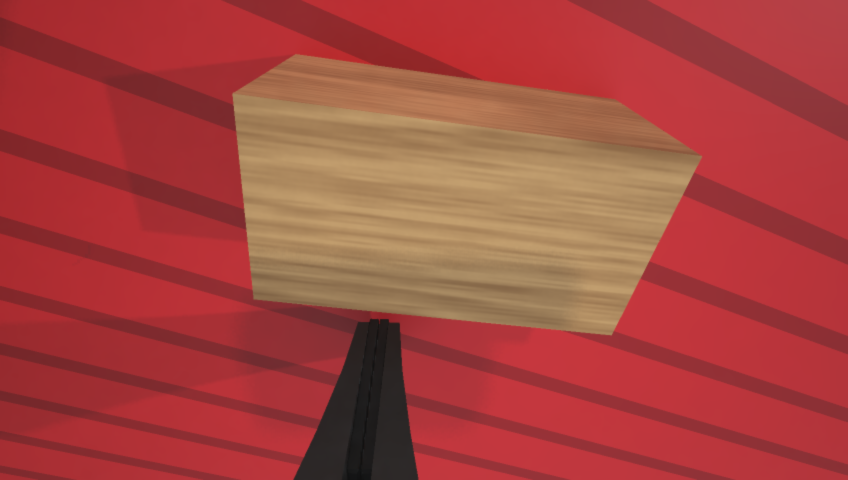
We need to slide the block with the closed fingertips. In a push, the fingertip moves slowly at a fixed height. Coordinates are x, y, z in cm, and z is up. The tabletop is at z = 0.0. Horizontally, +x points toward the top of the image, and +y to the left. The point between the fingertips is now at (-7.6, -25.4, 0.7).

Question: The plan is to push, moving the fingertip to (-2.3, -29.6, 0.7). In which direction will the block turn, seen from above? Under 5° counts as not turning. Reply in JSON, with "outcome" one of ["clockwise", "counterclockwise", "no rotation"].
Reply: {"outcome": "counterclockwise"}

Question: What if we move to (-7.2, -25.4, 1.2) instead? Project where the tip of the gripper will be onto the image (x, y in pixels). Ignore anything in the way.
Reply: (378, 348)

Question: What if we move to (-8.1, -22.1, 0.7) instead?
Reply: (261, 356)

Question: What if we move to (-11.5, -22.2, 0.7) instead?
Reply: (286, 432)

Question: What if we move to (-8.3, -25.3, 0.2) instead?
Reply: (380, 347)

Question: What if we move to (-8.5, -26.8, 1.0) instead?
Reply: (435, 378)
